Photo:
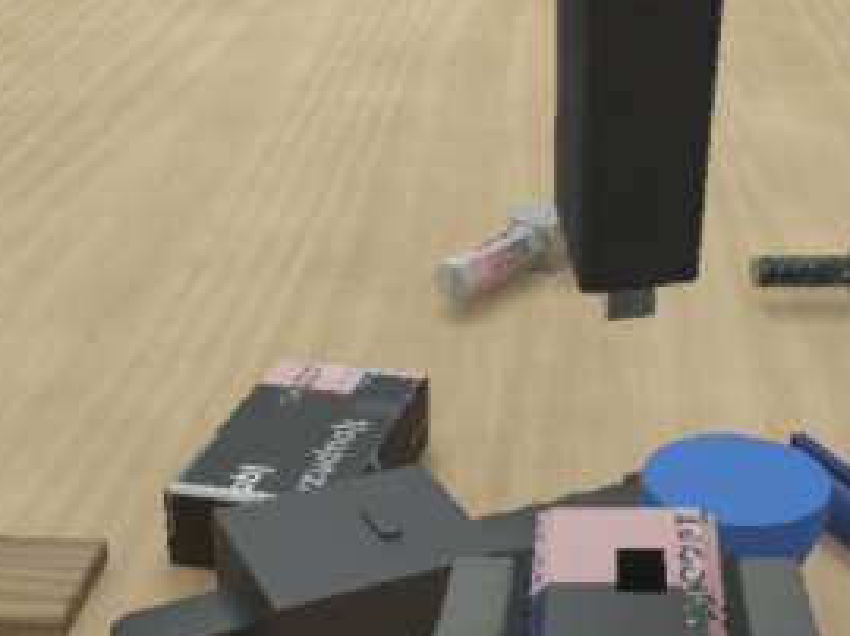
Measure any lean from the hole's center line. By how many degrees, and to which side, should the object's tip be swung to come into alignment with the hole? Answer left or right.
2 degrees, right
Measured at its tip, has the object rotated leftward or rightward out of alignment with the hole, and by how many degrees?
Leftward, 2°
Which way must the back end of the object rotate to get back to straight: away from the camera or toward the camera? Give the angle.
Away from the camera, 20°
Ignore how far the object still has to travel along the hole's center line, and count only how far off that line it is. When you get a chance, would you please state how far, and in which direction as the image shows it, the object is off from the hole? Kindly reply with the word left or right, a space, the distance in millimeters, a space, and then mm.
left 2 mm
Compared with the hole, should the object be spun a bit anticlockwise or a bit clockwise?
clockwise
